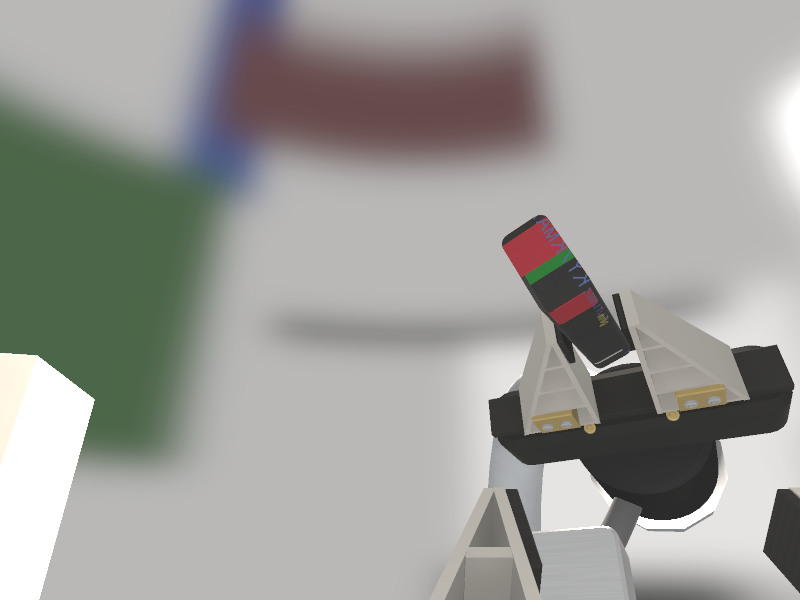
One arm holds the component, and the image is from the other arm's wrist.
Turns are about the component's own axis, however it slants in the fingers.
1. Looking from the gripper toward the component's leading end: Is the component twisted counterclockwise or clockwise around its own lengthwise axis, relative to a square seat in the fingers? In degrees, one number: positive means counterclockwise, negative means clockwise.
-18
